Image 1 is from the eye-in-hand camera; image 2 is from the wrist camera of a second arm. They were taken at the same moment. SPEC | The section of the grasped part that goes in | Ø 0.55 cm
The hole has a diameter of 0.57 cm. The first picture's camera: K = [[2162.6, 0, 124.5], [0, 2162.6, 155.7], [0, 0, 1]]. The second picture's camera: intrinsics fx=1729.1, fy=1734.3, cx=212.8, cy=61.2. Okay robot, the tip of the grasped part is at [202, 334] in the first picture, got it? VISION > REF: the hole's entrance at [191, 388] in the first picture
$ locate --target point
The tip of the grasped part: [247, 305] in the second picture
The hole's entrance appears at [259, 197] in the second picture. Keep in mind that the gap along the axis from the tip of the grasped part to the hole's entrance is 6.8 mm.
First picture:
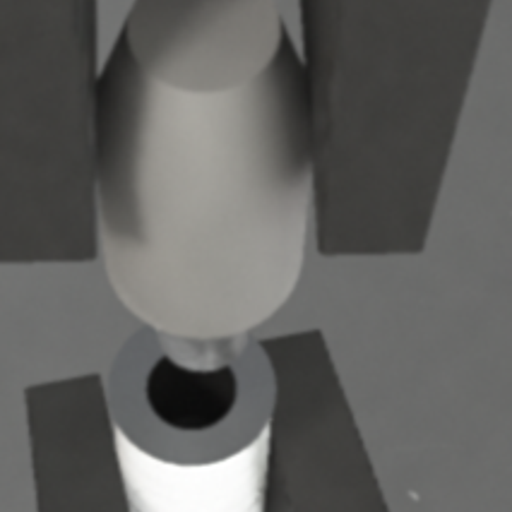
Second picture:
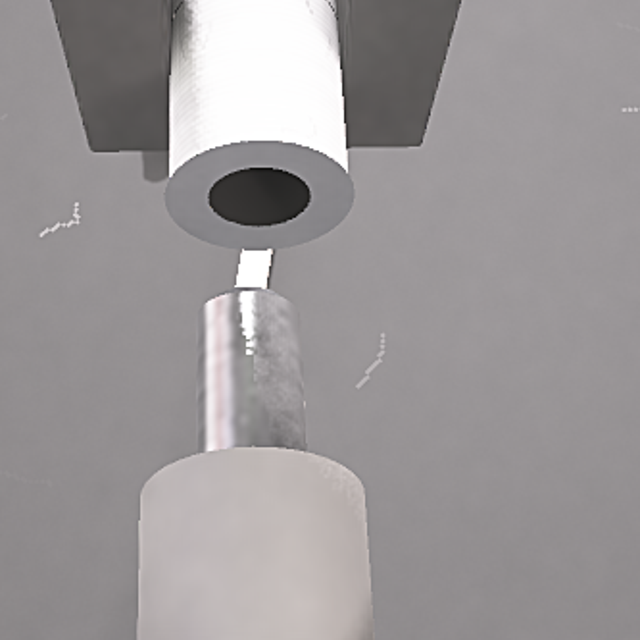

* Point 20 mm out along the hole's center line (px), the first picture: [190, 237]
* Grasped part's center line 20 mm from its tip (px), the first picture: [203, 167]
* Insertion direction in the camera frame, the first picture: [0.03, 0.50, 0.86]
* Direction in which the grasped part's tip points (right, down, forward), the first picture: [0.03, 0.50, 0.86]
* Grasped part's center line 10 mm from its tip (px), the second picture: [252, 480]
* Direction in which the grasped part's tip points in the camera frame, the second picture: [-0.01, -0.77, 0.64]
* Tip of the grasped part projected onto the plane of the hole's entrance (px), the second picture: [245, 200]
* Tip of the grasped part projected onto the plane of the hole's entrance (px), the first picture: [202, 381]
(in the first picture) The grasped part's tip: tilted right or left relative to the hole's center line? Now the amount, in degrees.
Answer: 0.0°
